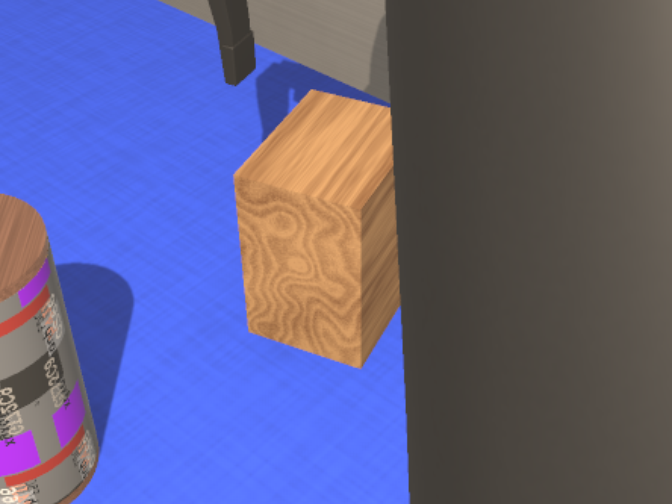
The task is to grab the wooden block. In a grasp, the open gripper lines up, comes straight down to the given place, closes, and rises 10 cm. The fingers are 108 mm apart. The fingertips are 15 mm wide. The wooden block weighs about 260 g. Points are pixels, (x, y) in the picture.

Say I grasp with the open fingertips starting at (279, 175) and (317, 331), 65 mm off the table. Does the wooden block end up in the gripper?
No.
